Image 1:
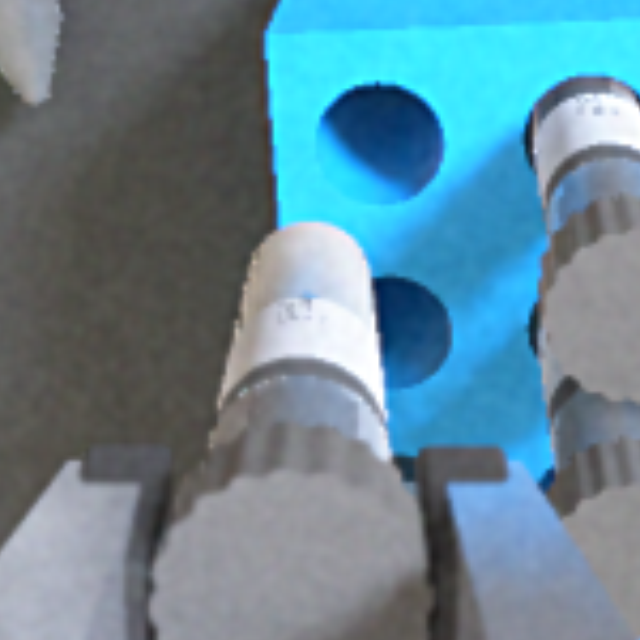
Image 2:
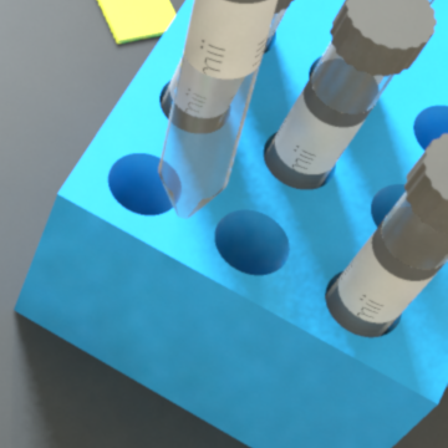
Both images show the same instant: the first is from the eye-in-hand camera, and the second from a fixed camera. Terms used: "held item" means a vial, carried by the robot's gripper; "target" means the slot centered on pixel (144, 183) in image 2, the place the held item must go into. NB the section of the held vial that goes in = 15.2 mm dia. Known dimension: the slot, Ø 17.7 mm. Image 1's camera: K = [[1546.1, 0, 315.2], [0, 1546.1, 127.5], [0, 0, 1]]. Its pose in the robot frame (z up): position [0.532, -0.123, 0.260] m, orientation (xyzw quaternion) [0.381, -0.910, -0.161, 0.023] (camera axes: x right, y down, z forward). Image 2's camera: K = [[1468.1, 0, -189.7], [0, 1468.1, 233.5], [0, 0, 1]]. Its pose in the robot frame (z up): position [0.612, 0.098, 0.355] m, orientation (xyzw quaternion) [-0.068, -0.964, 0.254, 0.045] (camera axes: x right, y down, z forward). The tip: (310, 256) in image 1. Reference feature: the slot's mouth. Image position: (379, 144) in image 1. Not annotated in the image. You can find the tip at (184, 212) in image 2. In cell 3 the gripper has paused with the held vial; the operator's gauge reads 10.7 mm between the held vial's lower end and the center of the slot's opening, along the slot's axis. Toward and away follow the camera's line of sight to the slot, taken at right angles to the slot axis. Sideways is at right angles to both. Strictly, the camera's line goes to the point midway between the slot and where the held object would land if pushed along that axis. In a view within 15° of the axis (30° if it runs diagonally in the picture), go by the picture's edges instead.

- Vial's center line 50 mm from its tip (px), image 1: (304, 371)
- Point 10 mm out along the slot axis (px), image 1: (376, 169)
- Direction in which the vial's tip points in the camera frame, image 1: [0.01, -0.15, 0.99]
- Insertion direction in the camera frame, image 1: [0.08, -0.31, 0.95]
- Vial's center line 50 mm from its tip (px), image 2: (222, 53)
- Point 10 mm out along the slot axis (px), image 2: (155, 161)
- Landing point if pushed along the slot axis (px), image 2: (171, 235)
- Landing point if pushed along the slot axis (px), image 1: (317, 226)

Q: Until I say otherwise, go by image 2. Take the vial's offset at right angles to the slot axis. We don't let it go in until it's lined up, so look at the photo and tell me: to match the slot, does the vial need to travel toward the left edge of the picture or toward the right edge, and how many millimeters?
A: Toward the left edge, 11 mm

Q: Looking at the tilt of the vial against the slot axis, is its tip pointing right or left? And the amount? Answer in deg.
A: Right, 9 degrees

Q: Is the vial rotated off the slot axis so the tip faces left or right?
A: Right

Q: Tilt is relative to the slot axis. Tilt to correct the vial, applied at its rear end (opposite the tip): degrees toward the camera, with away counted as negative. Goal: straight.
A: 5°

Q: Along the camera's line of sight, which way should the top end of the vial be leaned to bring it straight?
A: Toward the camera

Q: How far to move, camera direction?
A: 10 mm away from the camera.

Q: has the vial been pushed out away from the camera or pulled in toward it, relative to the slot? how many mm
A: pulled in toward the camera, 10 mm

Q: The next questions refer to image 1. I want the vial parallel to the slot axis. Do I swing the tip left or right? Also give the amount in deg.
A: Right, 2 degrees

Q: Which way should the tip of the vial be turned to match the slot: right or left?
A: Right
